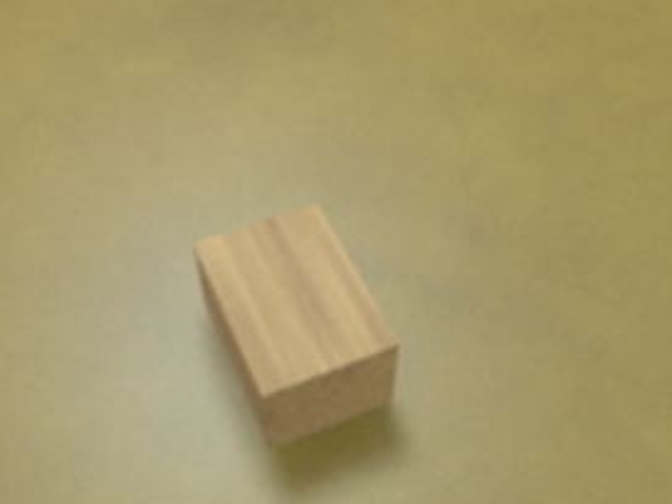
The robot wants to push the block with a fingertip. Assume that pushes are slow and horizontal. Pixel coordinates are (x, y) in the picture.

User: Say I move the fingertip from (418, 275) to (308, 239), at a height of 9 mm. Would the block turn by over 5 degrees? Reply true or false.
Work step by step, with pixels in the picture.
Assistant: In the picture, it goes mostly left.
The center of mass is at (293, 322).
The push's line passes above the center of mass.
Pushing left, above the center of mass, turns it counterclockwise.
Answer: true
